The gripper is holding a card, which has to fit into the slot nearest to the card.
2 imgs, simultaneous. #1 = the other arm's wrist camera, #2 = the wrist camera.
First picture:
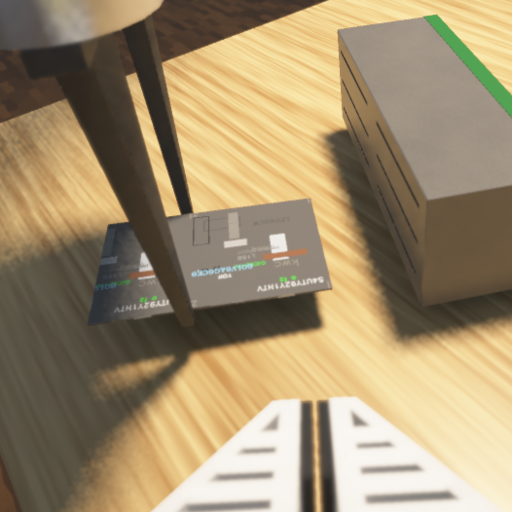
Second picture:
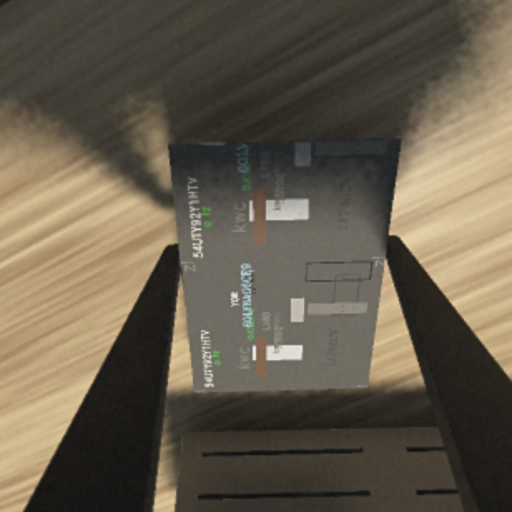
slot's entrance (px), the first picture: x=394, y=225
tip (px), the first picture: x=320, y=239
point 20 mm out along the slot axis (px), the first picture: x=346, y=234
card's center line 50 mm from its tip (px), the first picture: x=193, y=257
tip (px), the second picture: x=280, y=389
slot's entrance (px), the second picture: x=281, y=452
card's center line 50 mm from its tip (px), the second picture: x=282, y=263
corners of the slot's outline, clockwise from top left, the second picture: x=203, y=452, x=360, y=448, x=361, y=452, x=203, y=456
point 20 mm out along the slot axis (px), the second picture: x=281, y=412
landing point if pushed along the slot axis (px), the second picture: x=281, y=452
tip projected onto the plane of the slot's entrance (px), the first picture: x=394, y=225
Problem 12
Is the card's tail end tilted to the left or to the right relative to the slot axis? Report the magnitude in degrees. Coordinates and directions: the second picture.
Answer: right, 1°
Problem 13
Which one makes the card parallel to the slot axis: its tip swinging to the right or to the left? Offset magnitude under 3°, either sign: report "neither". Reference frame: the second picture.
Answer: neither
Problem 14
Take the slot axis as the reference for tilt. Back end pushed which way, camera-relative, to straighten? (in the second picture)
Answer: Away from the camera.
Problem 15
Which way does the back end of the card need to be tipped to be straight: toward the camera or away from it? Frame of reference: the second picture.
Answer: The back end needs to be tipped away from the camera.
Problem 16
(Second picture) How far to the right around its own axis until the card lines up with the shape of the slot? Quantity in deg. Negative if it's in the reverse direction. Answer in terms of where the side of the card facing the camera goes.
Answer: -1
